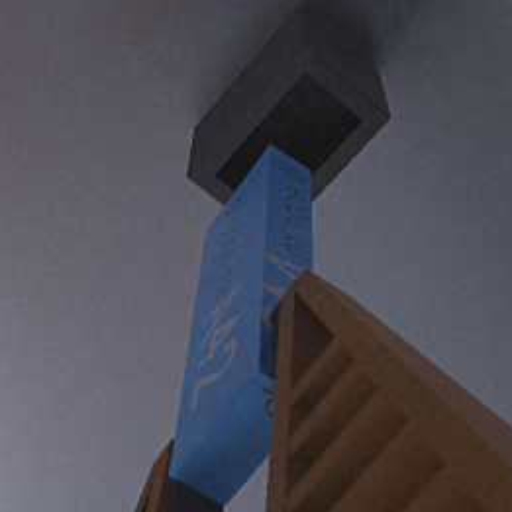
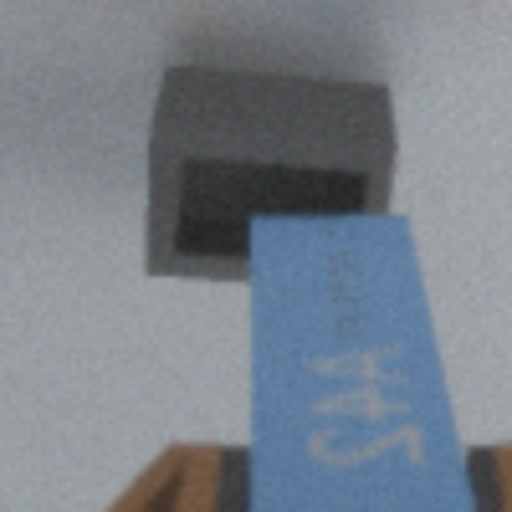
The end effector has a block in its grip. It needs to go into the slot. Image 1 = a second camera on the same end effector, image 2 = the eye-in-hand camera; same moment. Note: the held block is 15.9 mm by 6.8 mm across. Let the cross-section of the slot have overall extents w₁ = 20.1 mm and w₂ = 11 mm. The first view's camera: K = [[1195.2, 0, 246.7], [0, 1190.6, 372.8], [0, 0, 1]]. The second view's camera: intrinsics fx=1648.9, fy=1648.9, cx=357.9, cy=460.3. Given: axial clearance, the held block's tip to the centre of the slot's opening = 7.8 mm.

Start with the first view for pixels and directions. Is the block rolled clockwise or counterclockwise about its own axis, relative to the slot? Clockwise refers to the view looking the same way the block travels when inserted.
Counterclockwise
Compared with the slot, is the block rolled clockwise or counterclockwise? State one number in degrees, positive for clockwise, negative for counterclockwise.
-6
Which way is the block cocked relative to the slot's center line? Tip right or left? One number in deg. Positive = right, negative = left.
1
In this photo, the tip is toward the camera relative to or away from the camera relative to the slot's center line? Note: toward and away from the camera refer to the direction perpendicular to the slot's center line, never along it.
Away
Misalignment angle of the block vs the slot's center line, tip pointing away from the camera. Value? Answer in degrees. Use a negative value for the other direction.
-1
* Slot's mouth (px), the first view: (287, 148)
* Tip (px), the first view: (257, 200)
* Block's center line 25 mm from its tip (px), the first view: (251, 281)
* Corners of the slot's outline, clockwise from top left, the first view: (304, 71), (362, 120), (270, 220), (213, 175)
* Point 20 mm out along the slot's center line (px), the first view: (289, 201)
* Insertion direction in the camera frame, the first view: [0.02, -0.50, 0.86]
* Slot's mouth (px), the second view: (269, 213)
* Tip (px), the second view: (330, 246)
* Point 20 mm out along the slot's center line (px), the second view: (264, 287)
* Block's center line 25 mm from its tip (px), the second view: (341, 351)
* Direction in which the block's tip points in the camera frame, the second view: [-0.05, -0.49, 0.87]
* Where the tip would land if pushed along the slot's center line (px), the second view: (329, 219)
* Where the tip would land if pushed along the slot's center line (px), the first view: (258, 180)
